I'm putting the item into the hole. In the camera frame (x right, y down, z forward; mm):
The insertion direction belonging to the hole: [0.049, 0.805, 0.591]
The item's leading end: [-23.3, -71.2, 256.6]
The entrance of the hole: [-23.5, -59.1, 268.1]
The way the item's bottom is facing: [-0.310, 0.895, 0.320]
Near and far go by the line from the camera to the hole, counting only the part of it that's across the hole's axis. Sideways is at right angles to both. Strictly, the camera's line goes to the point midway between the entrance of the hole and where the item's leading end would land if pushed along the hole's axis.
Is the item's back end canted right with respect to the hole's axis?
yes
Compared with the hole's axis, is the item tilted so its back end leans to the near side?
no
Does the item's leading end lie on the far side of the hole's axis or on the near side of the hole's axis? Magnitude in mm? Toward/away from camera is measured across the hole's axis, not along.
2.3 mm to the near side
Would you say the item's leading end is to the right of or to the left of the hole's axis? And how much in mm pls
0.8 mm right
